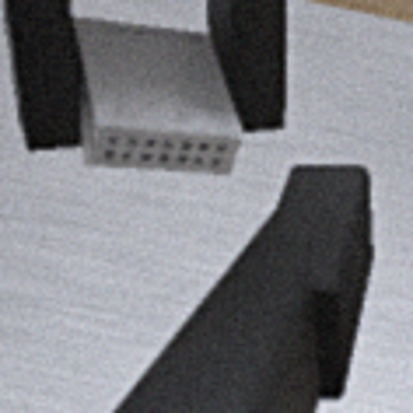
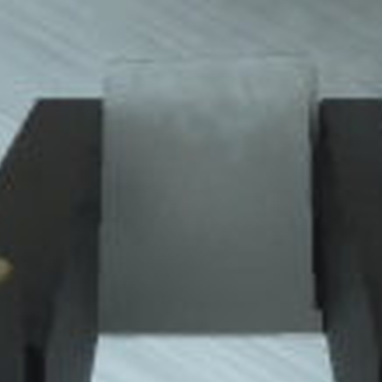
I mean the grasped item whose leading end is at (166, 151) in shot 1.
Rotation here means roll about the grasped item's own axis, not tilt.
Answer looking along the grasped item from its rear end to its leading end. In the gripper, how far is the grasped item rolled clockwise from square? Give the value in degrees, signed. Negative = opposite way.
-12.4

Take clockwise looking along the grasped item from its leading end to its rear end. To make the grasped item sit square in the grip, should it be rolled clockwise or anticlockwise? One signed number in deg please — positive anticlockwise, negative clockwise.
+12.4

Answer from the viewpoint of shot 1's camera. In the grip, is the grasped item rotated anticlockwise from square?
no

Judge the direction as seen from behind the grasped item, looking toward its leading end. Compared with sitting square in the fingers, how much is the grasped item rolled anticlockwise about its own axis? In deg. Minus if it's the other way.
+12.4
